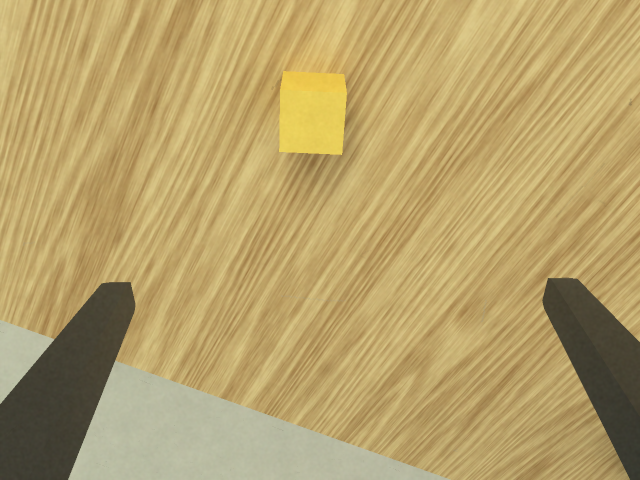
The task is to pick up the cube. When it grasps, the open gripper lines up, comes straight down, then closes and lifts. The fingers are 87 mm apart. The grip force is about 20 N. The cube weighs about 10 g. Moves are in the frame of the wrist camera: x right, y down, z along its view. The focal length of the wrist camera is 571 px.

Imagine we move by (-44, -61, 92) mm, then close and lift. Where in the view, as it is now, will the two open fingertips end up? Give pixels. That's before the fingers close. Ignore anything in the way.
(96, 107) and (329, 105)

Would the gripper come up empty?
Yes.
